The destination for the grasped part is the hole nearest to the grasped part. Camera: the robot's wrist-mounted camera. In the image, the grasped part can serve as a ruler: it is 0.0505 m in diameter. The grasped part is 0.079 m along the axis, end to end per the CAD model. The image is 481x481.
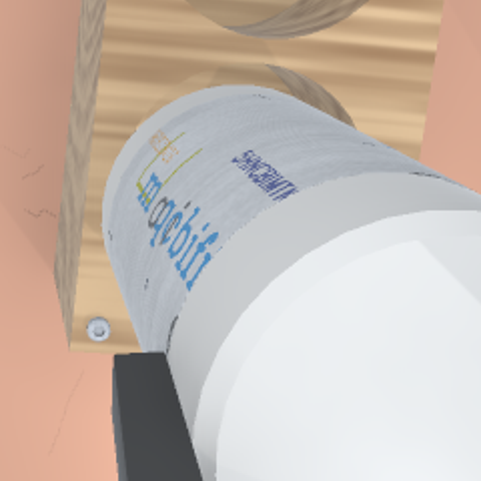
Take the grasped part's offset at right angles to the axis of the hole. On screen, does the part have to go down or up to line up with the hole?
Up
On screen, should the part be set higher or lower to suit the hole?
higher
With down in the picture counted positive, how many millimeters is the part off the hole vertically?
1 mm
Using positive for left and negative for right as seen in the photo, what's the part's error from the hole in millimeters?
+6 mm
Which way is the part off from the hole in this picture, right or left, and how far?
Left, 6 mm
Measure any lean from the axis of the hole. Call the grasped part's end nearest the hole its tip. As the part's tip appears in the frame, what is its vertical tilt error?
Tip tilted up
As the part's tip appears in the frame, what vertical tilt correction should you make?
Tip tilted down
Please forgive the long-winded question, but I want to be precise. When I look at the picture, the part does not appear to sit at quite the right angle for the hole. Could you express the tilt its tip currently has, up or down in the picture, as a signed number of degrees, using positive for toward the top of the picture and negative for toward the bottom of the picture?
+1.6°
